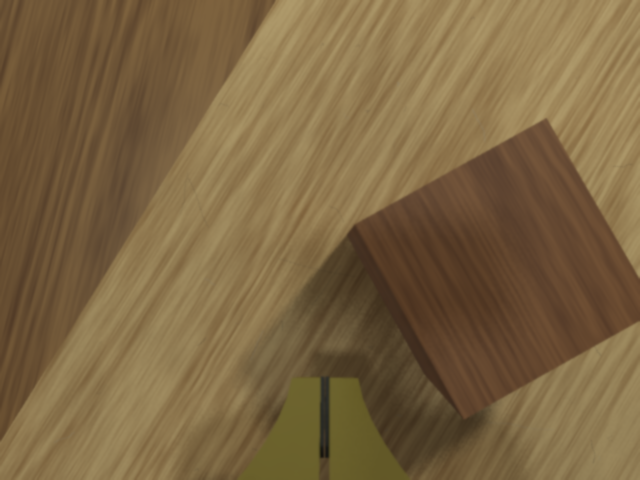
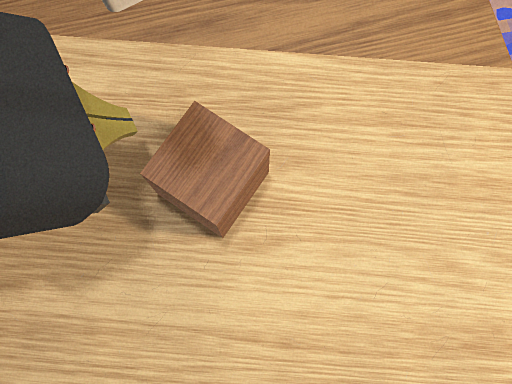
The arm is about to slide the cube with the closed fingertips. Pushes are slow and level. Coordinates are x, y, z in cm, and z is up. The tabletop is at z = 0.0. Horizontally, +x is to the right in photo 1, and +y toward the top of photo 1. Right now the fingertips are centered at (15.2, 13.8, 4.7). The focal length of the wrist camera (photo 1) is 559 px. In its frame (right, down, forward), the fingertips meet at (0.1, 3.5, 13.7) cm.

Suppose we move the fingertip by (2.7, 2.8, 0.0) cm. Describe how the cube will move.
It slides, and turns clockwise by about 10° (seen from above).
